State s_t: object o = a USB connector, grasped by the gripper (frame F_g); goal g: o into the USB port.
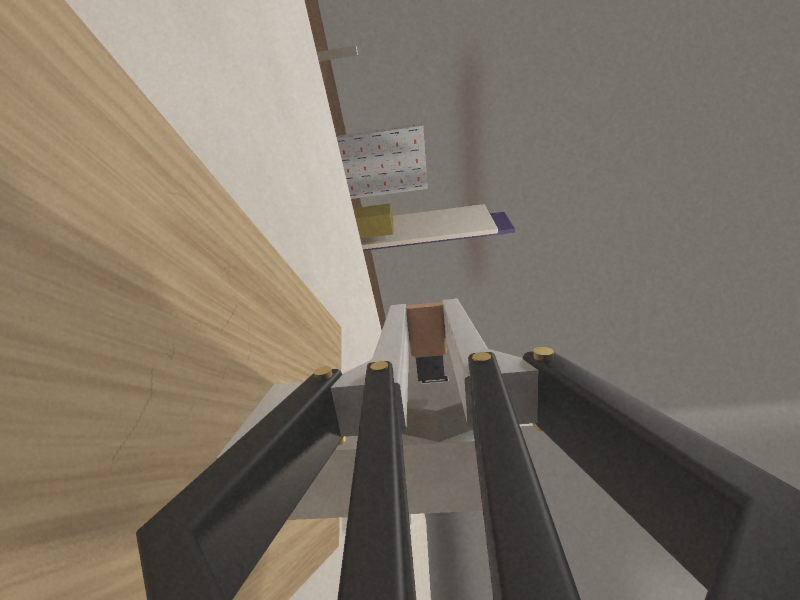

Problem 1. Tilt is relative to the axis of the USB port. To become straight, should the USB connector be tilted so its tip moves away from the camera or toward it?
It should be tilted so its tip moves away from the camera.

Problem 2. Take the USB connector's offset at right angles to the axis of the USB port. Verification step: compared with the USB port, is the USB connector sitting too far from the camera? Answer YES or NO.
NO

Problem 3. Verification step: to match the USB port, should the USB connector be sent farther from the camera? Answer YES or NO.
YES

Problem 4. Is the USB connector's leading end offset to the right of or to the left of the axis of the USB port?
left

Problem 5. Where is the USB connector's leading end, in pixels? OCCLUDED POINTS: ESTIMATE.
(431, 378)

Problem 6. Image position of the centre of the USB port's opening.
(434, 379)

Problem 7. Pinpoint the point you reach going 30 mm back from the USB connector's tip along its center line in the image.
(425, 314)

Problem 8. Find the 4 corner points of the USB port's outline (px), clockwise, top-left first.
(421, 377), (447, 375), (448, 381), (421, 383)

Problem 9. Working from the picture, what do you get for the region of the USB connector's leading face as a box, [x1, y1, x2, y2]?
[418, 375, 444, 381]

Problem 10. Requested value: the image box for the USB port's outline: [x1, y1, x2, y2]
[421, 375, 448, 383]

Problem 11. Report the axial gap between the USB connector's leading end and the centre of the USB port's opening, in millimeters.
5.6 mm

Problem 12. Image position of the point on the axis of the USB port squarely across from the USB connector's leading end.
(433, 369)

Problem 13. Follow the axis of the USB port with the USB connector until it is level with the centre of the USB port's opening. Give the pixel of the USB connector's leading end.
(432, 389)
